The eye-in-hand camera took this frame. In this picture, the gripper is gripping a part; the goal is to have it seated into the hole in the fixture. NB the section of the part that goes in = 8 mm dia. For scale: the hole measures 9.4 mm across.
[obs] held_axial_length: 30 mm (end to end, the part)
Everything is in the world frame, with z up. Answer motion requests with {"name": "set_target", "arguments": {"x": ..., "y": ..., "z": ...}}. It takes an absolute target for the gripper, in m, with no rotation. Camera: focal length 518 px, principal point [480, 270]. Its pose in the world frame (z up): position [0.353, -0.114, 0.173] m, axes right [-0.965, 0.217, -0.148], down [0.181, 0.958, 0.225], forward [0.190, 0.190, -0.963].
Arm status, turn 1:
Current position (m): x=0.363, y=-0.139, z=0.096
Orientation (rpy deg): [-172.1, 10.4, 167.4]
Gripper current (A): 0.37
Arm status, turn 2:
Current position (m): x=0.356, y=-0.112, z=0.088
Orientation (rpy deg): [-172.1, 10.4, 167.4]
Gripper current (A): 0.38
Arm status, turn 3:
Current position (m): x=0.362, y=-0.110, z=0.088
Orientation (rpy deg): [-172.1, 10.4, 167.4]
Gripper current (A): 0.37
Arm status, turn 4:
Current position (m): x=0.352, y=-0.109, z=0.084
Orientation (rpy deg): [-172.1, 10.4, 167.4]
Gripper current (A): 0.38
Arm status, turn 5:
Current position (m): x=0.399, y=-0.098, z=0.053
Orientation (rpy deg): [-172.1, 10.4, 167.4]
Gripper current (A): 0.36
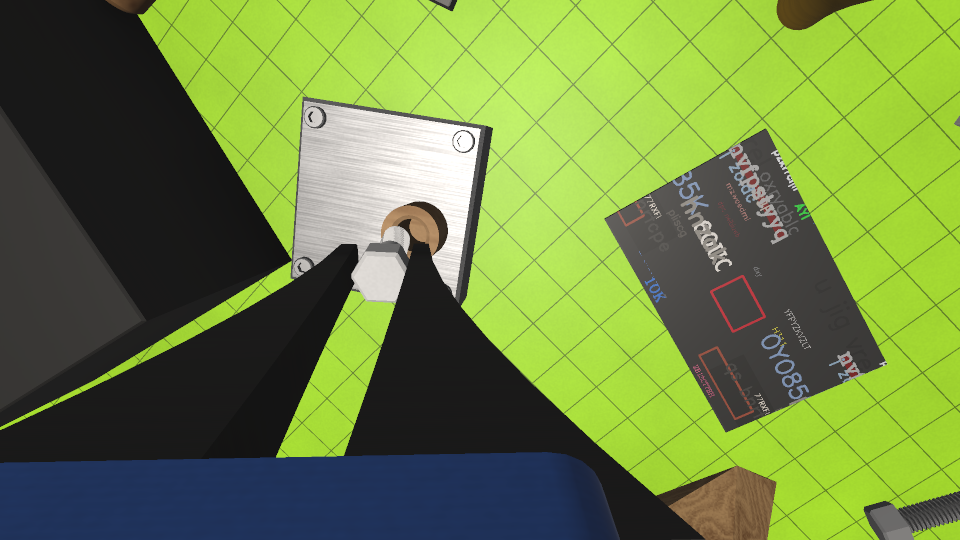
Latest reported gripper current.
0.36 A
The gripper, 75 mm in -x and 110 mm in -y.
{"name": "set_target", "arguments": {"x": 0.324, "y": -0.208, "z": 0.053}}
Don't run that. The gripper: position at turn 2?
x=0.356, y=-0.112, z=0.088
